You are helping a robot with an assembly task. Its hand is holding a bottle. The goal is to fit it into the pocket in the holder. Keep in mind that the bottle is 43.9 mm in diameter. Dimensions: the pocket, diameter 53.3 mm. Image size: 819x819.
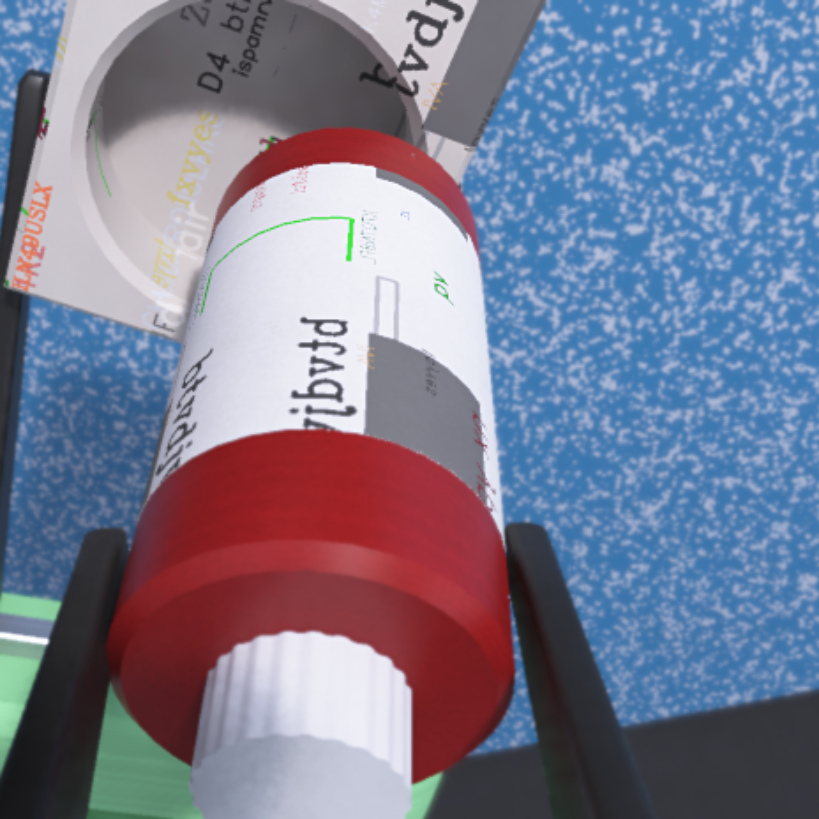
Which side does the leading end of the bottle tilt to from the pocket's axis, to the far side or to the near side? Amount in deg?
5° to the near side

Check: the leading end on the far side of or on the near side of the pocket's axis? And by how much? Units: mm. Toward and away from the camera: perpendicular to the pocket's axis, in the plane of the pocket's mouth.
11.3 mm to the far side

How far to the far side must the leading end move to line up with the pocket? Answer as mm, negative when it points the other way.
-11.3

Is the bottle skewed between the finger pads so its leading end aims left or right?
right

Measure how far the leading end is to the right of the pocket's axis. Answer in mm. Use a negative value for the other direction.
15.5

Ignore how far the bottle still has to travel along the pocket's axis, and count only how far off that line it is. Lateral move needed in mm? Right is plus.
-15.5 mm
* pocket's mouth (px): (250, 175)
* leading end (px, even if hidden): (344, 248)
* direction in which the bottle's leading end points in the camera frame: [0.05, -0.69, 0.72]
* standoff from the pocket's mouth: 2.4 mm
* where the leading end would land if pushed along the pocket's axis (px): (344, 242)
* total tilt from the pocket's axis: 6°
